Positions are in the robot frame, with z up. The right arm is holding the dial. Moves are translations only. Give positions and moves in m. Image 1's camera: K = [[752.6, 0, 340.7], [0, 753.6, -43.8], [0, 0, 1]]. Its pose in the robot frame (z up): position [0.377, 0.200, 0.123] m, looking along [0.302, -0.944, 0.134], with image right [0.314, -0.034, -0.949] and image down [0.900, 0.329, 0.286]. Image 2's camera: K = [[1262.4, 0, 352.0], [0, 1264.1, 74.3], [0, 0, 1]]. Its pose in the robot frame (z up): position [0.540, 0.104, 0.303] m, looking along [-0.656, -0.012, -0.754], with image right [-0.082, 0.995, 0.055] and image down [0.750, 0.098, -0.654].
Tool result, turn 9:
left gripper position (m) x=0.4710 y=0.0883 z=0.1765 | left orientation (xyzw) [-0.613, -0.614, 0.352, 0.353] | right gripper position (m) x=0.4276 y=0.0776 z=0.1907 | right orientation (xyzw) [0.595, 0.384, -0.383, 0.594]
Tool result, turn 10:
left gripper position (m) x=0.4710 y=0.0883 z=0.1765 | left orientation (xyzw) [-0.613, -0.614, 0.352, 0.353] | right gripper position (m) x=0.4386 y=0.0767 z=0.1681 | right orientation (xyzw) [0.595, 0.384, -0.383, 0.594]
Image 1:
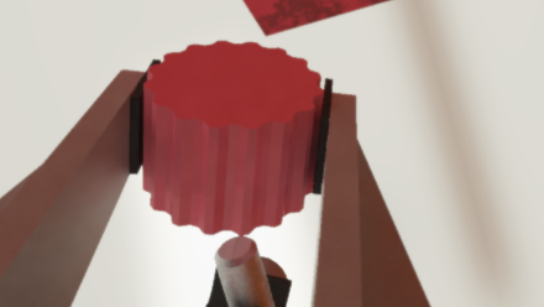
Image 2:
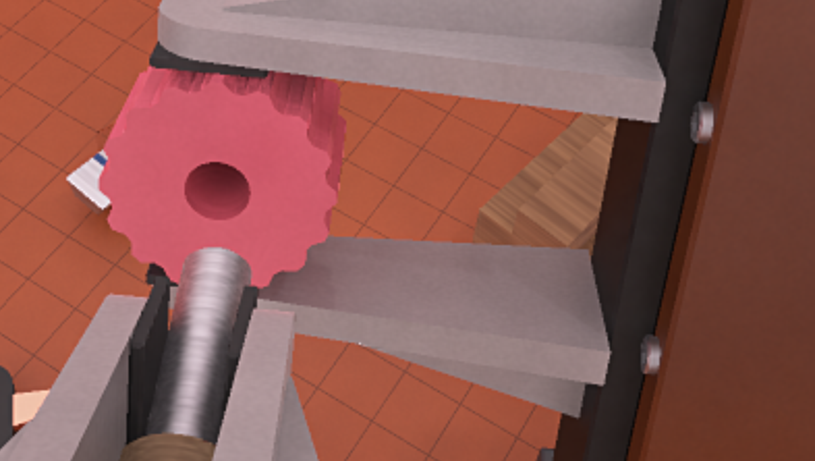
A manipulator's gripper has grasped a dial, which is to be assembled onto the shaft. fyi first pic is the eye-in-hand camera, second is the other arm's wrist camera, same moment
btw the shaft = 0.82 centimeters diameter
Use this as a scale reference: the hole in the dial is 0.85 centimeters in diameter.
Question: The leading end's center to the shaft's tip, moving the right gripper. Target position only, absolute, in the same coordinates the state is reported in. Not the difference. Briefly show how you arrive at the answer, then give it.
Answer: Now at x=0.4386 y=0.0767 z=0.1681
Move by x=0.0128 y=0.0022 z=0.0035
x: 0.4386 + 0.0128 = 0.4514
y: 0.0767 + 0.0022 = 0.0789
z: 0.1681 + 0.0035 = 0.1716
So: x=0.4514 y=0.0789 z=0.1716
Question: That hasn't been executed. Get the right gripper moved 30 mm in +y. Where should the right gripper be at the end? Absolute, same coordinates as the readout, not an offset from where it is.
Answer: x=0.4386 y=0.1067 z=0.1681
